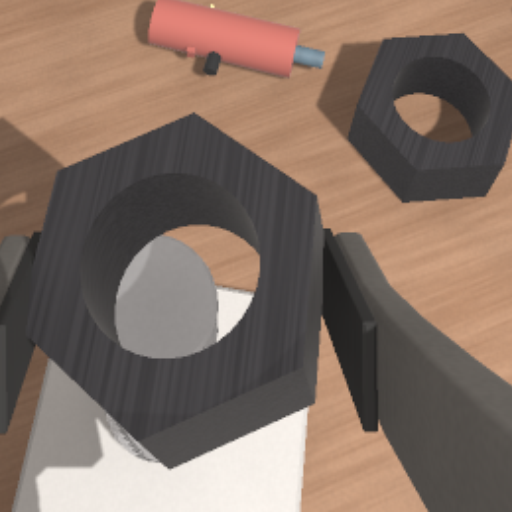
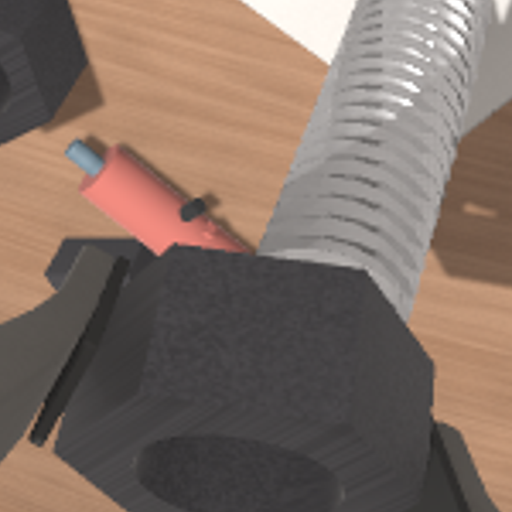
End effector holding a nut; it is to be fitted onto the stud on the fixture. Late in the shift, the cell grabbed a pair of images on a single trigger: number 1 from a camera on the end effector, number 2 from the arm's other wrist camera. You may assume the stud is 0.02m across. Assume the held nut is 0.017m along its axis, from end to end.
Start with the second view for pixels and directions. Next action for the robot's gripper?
Swing the nut's back end 10° left, pivoting on its leading end. Move the nut 0.5 cm right and 0.5 cm away from the camera. Then push it straight on.
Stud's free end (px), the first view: (148, 300)
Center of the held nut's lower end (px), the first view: (194, 305)
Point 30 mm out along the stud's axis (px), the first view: (139, 215)
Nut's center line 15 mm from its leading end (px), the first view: (172, 266)
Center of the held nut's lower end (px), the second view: (261, 340)
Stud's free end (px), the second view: (323, 311)
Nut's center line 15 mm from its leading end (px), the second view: (240, 466)
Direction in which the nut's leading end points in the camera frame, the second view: [0.15, -0.63, 0.76]
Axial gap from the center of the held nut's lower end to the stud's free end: 1.0 cm
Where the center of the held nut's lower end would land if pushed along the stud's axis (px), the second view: (288, 270)
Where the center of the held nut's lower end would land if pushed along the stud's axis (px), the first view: (194, 329)

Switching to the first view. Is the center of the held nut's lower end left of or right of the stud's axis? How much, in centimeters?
Right, 0.6 cm

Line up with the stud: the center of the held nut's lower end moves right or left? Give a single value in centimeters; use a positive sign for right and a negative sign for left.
-0.6
